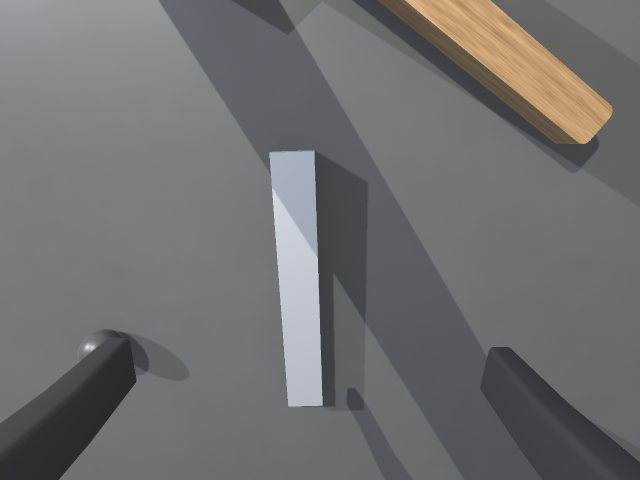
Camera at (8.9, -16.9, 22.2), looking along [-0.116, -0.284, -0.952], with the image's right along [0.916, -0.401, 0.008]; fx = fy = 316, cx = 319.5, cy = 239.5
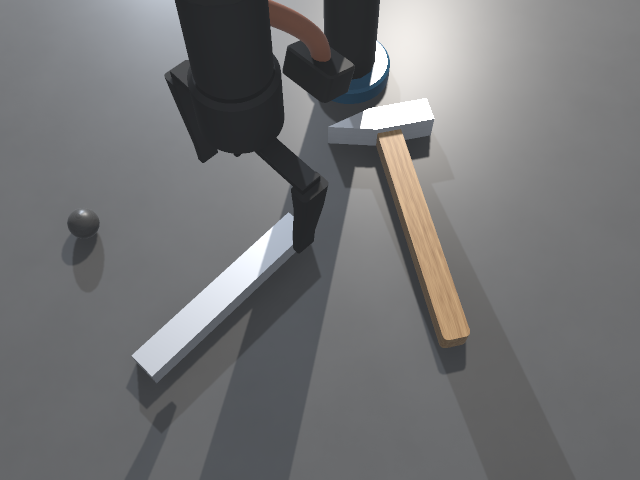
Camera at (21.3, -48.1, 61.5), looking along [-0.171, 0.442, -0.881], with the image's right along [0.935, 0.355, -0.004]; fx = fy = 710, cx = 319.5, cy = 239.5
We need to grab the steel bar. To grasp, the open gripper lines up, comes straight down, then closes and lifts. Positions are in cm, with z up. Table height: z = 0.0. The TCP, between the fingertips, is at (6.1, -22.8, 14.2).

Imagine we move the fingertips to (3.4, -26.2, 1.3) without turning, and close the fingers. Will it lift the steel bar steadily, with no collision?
Yes.

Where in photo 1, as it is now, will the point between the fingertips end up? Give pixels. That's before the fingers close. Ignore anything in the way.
(300, 291)

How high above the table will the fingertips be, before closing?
1.3 cm
